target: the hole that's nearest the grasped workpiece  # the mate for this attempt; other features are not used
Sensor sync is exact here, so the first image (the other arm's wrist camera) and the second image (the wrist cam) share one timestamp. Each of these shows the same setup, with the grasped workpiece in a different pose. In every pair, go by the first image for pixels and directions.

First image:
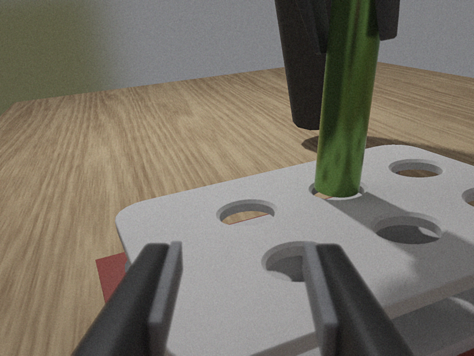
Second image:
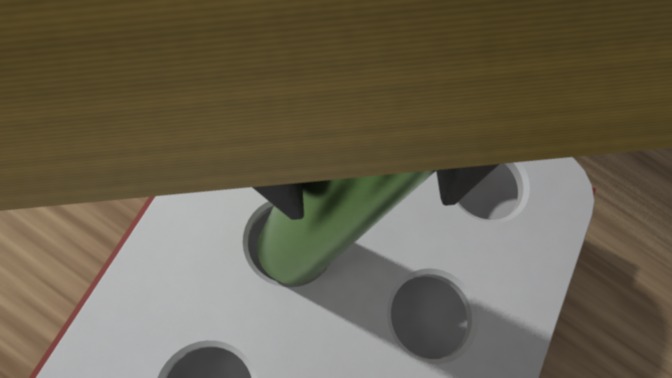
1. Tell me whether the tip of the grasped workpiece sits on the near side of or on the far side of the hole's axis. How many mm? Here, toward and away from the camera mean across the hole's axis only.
Near side, 3 mm
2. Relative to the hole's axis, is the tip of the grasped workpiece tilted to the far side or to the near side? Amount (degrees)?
Far side, 3°
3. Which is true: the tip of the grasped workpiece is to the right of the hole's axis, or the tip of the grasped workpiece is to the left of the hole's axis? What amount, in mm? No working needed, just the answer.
Left, 1 mm
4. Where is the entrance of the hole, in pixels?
(337, 188)
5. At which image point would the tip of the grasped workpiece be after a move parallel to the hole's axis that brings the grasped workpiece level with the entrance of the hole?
(336, 190)

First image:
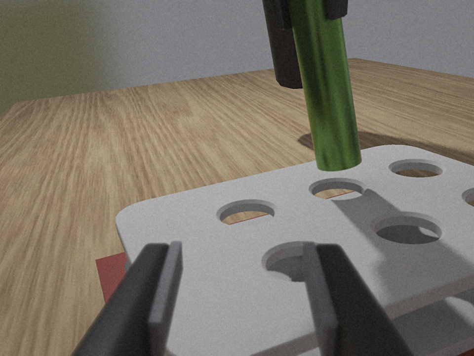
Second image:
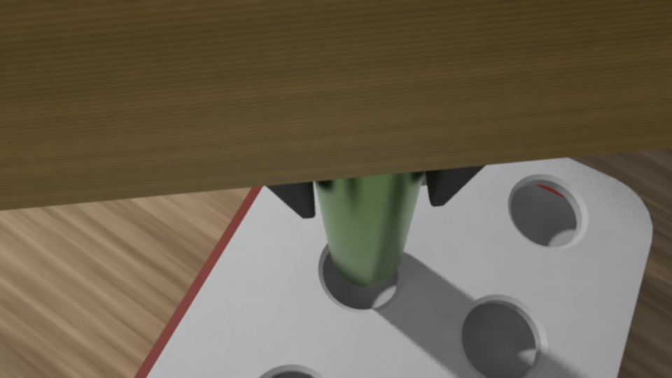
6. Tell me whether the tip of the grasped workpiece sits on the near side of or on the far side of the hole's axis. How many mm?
Far side, 2 mm
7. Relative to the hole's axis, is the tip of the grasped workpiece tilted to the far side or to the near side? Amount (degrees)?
0°
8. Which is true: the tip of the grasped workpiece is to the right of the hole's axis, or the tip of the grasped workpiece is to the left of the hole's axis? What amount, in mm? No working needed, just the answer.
Right, 1 mm
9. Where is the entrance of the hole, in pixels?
(337, 188)
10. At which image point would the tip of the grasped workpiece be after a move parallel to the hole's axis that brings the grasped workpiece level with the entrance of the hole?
(339, 186)

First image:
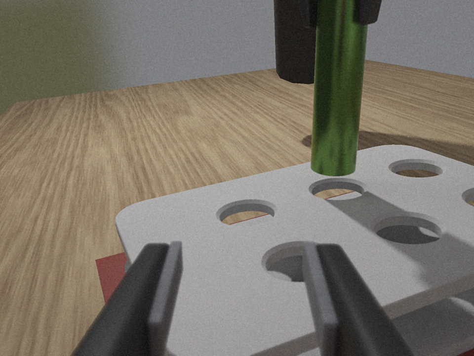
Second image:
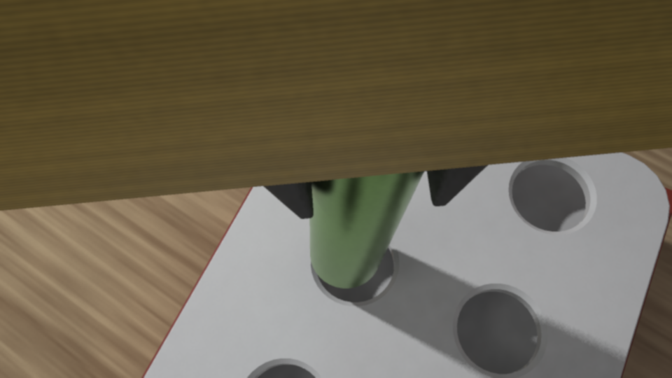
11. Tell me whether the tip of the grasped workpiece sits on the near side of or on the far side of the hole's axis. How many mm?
Far side, 2 mm
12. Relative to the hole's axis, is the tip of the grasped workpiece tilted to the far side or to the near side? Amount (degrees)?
Far side, 2°
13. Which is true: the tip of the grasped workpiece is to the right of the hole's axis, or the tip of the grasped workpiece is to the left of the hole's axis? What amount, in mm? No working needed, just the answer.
Left, 2 mm
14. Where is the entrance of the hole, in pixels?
(337, 188)
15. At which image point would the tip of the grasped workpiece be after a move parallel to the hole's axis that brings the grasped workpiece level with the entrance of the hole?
(333, 187)

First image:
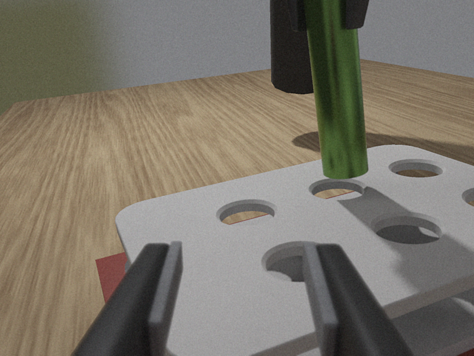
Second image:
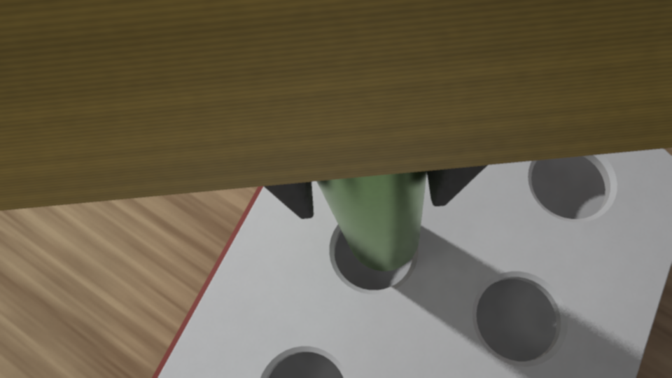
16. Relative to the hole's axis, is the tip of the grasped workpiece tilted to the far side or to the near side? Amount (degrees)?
0°
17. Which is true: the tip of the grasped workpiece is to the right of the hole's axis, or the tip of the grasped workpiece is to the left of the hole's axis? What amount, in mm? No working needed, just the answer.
Right, 4 mm
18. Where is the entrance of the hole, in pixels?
(337, 188)
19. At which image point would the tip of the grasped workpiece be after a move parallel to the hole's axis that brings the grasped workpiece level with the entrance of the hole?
(345, 187)

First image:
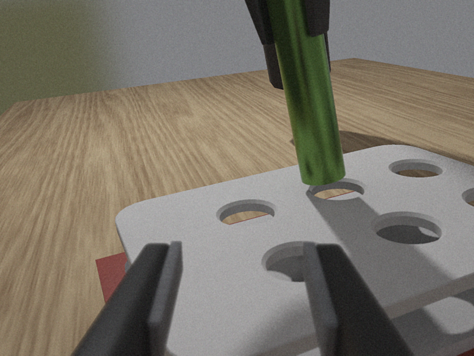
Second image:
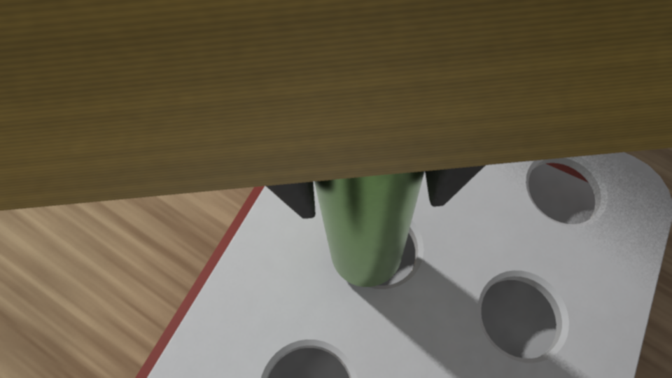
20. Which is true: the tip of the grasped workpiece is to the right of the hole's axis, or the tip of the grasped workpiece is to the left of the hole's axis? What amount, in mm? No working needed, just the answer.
Left, 7 mm
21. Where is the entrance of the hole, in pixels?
(337, 188)
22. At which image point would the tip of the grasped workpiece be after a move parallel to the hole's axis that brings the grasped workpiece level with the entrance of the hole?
(323, 189)
